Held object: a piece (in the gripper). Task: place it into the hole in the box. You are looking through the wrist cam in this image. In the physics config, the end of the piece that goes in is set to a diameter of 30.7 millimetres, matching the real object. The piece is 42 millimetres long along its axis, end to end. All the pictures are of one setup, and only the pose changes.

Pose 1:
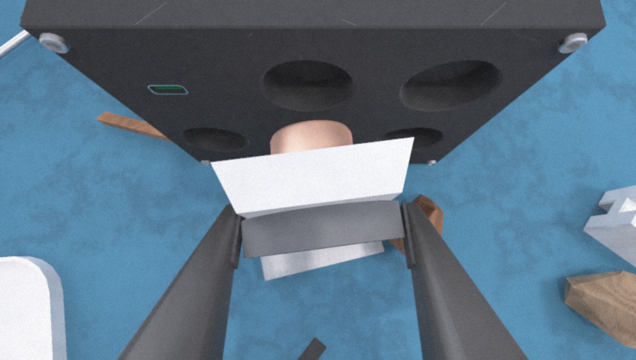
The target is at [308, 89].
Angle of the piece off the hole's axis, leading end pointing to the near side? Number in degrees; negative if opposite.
0.2
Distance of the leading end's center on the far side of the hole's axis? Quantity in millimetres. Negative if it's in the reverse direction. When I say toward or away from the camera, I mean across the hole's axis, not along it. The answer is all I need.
3.2
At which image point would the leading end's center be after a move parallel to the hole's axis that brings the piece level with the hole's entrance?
[311, 94]
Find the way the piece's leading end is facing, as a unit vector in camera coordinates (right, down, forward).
[-0.13, -0.97, 0.22]

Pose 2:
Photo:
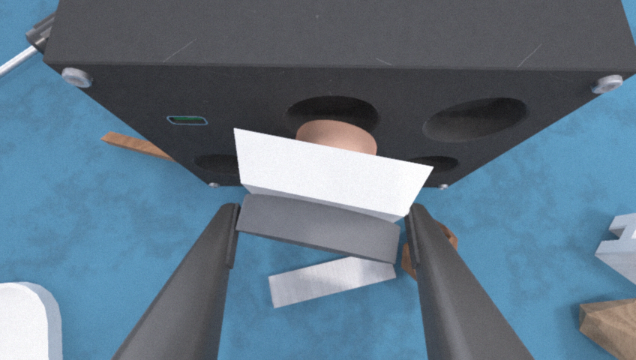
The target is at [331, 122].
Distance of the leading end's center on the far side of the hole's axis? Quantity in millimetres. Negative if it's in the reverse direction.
3.9
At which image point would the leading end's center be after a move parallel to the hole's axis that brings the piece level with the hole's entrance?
[337, 126]
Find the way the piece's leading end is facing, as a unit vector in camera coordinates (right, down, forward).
[0.20, -0.95, 0.25]

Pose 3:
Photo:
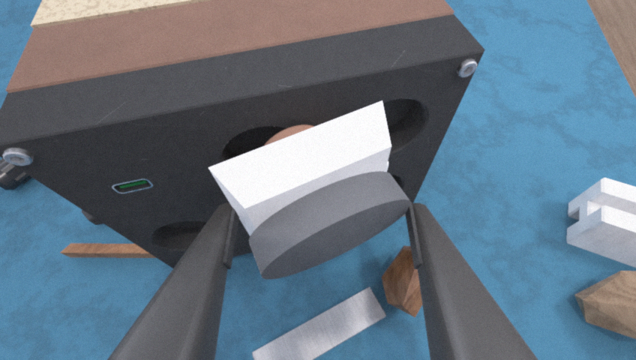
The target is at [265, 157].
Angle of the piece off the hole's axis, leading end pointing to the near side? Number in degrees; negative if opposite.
-0.4
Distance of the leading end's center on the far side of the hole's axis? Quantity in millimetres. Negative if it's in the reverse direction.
-3.7
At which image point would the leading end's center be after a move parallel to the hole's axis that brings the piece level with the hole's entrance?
[291, 146]
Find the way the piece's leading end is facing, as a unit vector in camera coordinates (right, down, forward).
[-0.44, -0.75, 0.49]

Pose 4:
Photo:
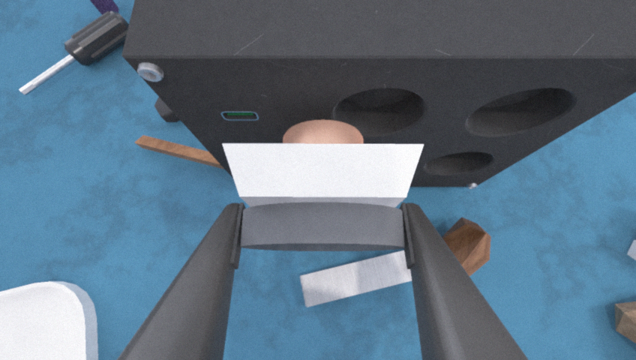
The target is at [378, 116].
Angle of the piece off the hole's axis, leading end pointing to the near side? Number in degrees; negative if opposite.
0.2
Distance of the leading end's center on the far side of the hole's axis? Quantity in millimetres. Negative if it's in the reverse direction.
0.1
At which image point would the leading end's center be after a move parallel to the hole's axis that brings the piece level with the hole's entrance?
[323, 118]
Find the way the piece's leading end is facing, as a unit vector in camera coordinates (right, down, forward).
[0.00, -0.96, 0.29]

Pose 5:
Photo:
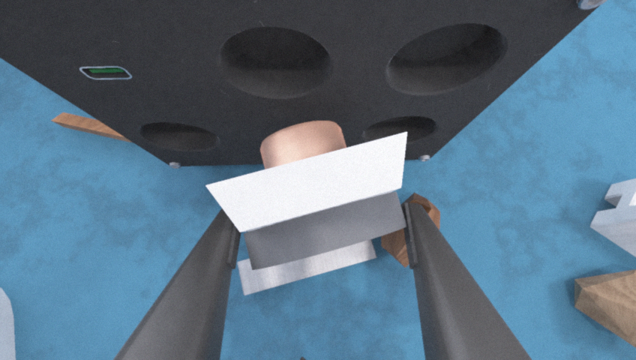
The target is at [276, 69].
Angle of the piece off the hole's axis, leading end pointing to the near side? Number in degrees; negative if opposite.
5.1
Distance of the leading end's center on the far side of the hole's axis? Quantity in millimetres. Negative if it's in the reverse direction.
19.4
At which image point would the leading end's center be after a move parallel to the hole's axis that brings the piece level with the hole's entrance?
[299, 100]
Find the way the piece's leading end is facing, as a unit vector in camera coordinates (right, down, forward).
[-0.27, -0.96, 0.13]

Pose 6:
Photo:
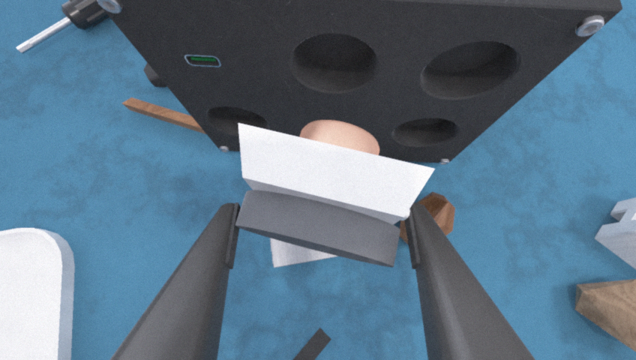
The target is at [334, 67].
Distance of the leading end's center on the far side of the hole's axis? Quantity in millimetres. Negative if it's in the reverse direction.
3.0
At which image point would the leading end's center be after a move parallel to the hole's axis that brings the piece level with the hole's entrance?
[343, 72]
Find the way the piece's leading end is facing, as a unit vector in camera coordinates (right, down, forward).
[0.25, -0.93, 0.28]
